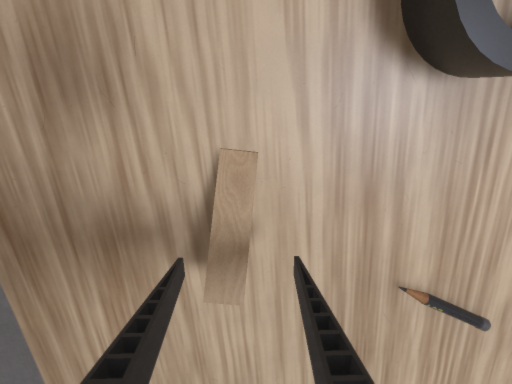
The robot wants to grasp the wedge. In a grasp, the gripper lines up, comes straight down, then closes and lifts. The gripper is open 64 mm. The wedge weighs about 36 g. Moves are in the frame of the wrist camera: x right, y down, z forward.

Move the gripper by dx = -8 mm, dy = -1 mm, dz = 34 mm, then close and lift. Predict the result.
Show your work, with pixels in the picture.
Open fingertips: [185, 252] and [276, 251]
Their height above the table: 20 mm
Way in: clear.
The fingers overlap it by 20 mm from their tips.
Width at the pads: 27 mm
Once gripped, the pads press on it about 5° from head-on.
Weight: about 36 g
Center of mass: [230, 236], 10 mm horizontally from the middle of where it's gripped
The pads can hold that.
Answer: It's held firmly, and lifts cleanly.

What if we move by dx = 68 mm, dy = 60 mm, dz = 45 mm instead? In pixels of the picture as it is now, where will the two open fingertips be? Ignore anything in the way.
[290, 332] and [377, 330]

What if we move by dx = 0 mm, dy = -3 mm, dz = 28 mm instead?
[194, 251] and [289, 250]
